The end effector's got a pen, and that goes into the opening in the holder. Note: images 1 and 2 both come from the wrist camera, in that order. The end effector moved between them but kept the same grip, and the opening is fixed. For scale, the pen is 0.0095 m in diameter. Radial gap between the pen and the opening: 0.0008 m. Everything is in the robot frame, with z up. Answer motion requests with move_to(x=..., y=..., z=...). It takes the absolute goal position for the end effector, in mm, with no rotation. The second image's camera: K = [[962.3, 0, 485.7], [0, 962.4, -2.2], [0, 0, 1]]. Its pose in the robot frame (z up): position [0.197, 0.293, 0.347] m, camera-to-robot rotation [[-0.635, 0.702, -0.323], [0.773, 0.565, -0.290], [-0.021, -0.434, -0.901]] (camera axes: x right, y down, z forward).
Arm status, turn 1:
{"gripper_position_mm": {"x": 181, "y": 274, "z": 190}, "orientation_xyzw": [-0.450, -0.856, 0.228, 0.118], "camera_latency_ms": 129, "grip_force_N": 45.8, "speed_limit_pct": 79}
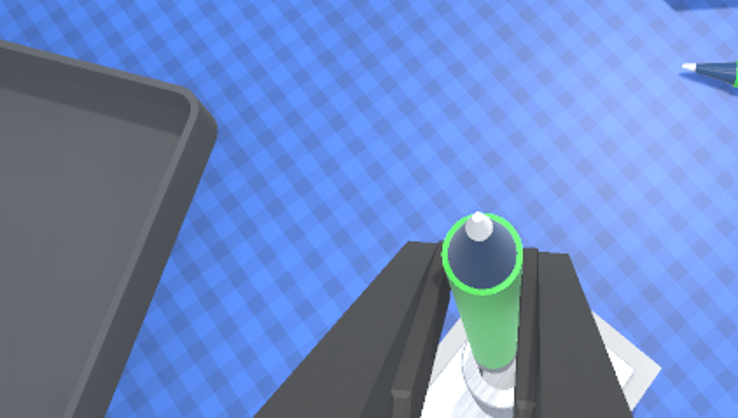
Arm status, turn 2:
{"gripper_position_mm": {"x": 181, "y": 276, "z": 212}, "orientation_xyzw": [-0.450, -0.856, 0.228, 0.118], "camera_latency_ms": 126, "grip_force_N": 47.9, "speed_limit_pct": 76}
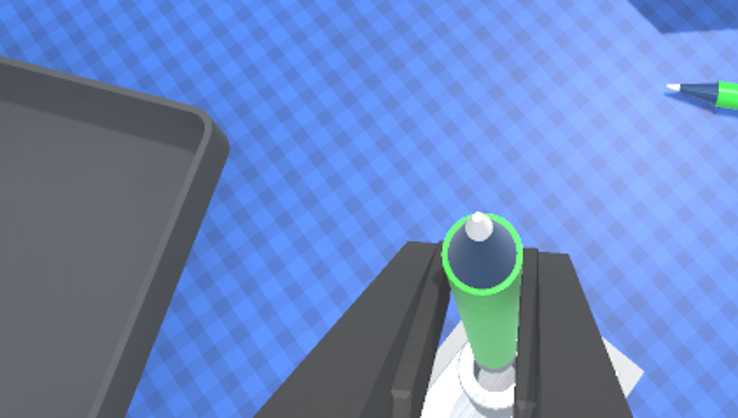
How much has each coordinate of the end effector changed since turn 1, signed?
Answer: {"x": 0, "y": 2, "z": 22}
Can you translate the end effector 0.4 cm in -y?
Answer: move_to(x=181, y=272, z=212)
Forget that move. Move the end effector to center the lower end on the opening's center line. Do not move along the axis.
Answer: move_to(x=182, y=277, z=212)
